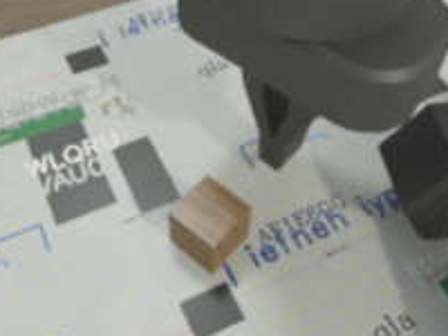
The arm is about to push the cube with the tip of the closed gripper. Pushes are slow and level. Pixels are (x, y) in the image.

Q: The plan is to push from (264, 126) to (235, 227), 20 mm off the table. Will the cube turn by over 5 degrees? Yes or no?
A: Yes
